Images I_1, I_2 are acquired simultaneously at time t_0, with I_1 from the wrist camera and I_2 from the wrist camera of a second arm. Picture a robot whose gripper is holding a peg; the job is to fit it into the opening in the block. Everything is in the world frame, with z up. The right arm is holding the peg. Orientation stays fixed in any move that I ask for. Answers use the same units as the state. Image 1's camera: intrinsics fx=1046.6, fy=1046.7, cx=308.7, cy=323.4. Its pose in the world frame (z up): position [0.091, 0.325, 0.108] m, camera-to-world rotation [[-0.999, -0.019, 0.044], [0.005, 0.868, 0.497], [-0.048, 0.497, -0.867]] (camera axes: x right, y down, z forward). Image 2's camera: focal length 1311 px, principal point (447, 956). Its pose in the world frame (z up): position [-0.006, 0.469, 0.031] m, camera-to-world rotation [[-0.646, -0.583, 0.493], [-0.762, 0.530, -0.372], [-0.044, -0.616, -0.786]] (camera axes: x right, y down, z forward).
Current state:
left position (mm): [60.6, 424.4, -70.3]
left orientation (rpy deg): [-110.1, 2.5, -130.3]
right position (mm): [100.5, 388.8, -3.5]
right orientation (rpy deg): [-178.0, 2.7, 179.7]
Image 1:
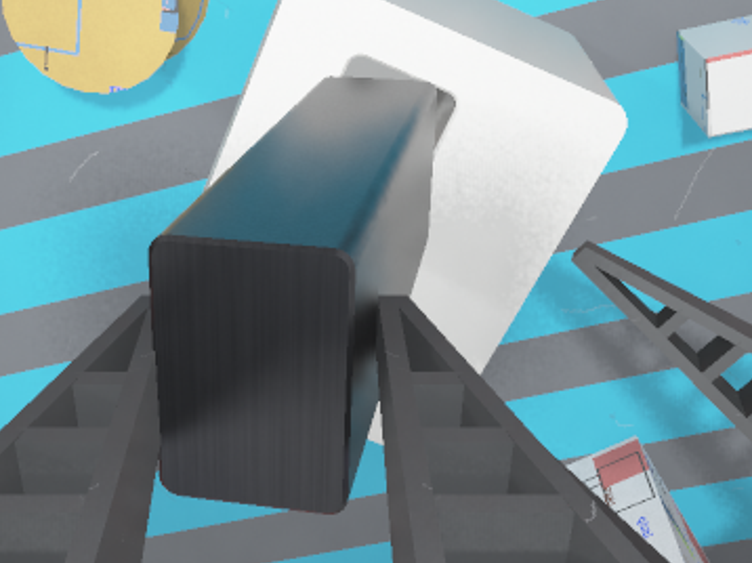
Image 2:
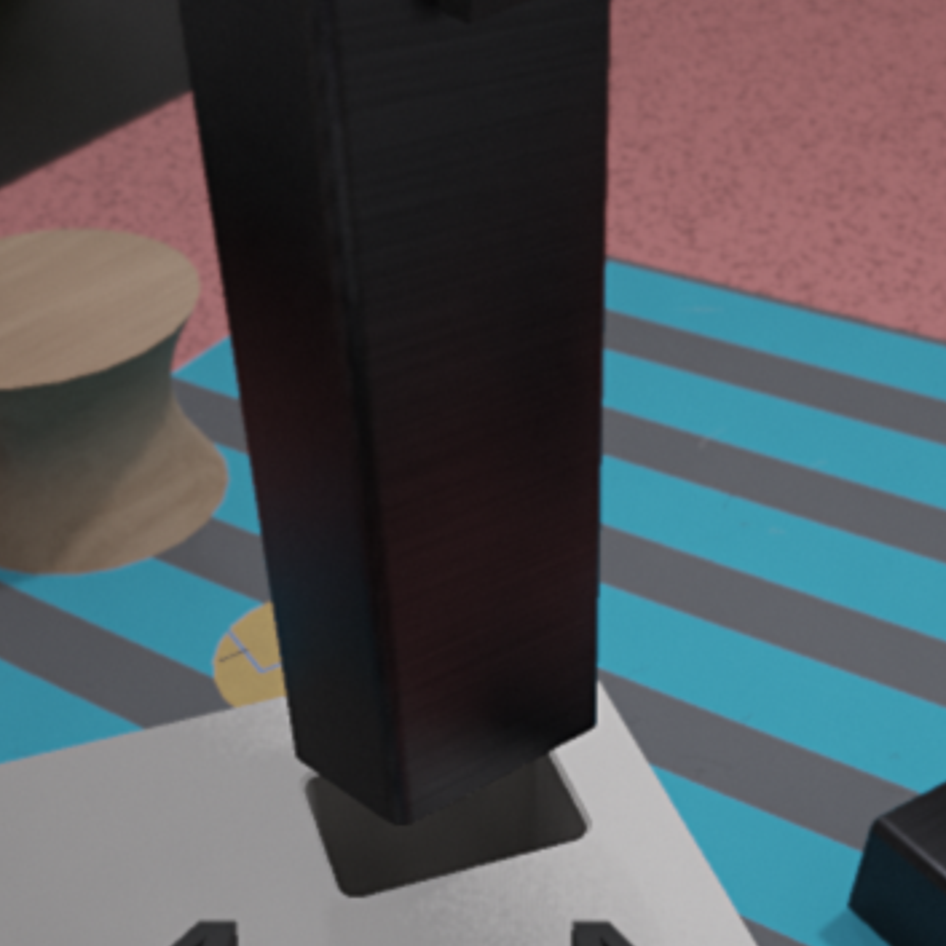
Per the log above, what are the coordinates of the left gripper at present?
[60.6, 424.4, -70.3]
